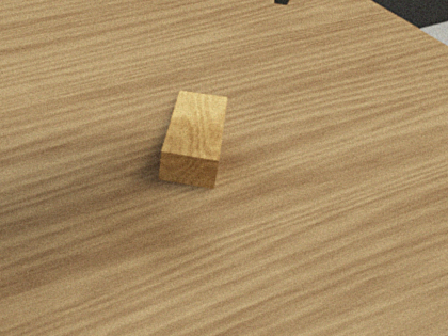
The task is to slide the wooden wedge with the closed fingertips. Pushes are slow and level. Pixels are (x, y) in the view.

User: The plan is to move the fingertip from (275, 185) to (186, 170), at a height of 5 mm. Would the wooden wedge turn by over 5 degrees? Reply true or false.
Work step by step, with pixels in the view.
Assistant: In the view, it goes mostly left.
The center of mass is at (194, 139). Projected to the push's height, it's at (193, 143).
The push's line passes below the center of mass.
Pushing left, below the center of mass, turns it clockwise.
Answer: true
